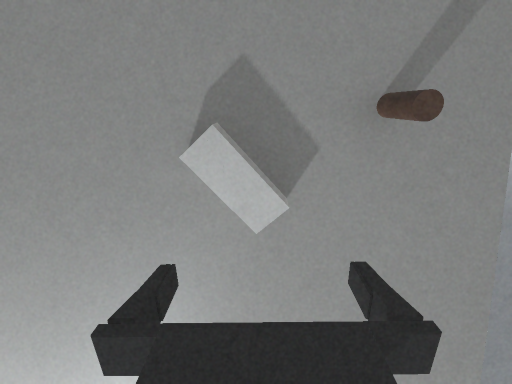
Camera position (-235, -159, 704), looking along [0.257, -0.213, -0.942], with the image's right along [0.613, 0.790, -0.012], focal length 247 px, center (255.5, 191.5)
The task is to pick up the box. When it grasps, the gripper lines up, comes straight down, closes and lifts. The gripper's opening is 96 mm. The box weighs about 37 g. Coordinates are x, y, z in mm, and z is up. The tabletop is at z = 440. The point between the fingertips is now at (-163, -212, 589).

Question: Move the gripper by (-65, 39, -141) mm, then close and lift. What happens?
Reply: A finger catches its edge, and pushes it aside.
